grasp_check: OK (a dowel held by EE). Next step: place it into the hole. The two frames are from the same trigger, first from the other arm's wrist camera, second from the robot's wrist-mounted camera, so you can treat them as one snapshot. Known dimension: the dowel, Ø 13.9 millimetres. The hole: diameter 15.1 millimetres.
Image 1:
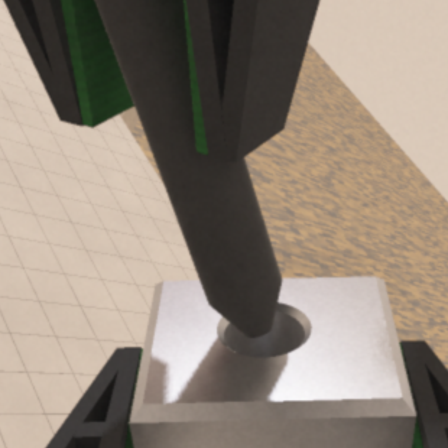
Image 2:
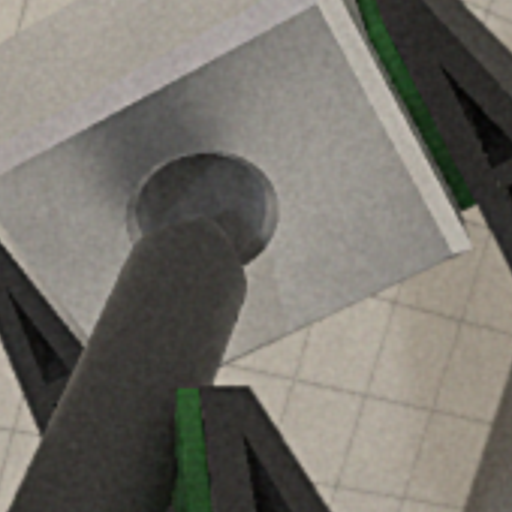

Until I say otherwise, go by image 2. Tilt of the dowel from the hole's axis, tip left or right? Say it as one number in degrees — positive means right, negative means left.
17.6
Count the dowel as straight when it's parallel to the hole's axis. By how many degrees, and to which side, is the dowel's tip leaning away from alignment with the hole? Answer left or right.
17.6 degrees, right
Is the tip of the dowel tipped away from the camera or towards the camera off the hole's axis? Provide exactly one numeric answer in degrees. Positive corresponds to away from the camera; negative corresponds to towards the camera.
2.6
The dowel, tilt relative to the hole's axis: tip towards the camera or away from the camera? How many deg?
away, 2.6 degrees
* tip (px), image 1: [258, 330]
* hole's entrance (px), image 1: [264, 328]
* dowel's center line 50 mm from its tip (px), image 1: [161, 46]
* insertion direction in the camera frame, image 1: [0.00, 0.77, 0.64]
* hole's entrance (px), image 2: [202, 216]
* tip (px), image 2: [203, 237]
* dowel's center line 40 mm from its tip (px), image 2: [107, 465]
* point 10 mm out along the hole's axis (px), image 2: [209, 268]
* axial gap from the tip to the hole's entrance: 1.0 mm
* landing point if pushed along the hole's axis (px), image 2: [202, 232]
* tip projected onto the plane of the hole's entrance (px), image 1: [258, 334]
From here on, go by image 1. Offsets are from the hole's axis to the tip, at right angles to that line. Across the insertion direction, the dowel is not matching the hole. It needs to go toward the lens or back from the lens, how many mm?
Back from the lens, 1.9 mm.
